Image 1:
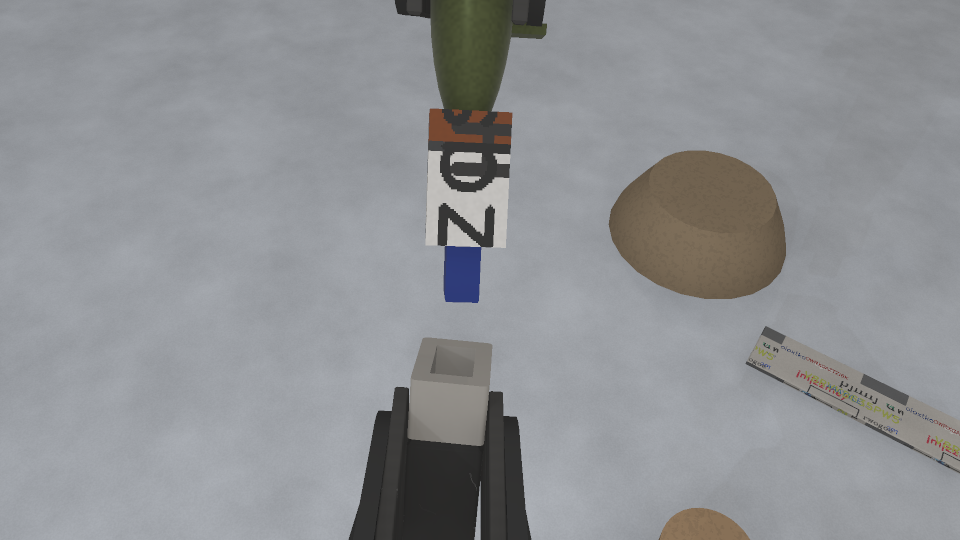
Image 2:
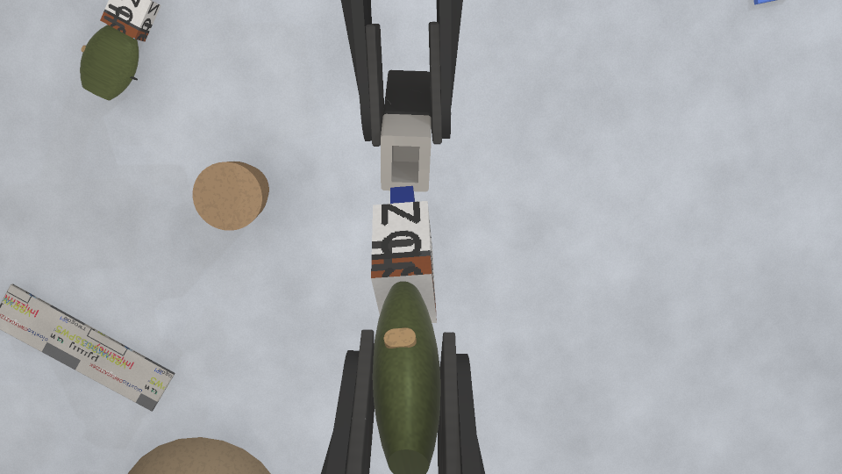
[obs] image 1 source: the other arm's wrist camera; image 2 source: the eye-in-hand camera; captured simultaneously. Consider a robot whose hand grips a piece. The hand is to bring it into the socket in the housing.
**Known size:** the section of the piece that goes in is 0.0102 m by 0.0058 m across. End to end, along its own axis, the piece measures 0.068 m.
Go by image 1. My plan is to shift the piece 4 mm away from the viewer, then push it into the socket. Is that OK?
No. That move goes the wrong way. Tilt the piece's rear end 2° to the right and 9° toward the viewer, pivoting on its tip. Turn it 7° clockwise, as seen from its rear end. Shift the piece 4 mm toward the viewer. Then slide it straight in.
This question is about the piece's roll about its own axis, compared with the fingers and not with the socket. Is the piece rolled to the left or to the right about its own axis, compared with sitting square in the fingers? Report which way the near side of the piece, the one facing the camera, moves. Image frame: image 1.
right
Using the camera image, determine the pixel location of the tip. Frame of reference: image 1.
(460, 296)
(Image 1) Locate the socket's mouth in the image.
(454, 360)
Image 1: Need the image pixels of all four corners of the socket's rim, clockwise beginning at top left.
(437, 344), (476, 348), (472, 377), (429, 373)
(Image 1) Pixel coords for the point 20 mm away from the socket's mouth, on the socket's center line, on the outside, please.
(462, 251)
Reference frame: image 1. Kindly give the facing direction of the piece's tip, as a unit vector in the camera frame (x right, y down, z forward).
[-0.04, 0.99, 0.16]
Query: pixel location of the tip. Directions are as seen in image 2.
(403, 199)
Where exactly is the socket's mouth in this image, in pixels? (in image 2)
(405, 164)
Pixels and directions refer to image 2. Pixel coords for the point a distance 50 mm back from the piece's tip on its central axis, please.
(406, 376)
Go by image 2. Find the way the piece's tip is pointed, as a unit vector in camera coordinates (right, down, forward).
[-0.03, -0.76, 0.65]
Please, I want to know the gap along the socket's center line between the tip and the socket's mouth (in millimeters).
11 mm
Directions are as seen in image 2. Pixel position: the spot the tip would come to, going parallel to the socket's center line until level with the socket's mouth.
(404, 176)
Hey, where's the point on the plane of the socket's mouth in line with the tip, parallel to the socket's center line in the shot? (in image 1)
(455, 351)
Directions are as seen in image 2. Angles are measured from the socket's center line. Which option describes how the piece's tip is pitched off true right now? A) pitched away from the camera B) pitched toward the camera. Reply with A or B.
B
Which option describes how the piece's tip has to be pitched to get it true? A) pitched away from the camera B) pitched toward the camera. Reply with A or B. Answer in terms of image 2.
A
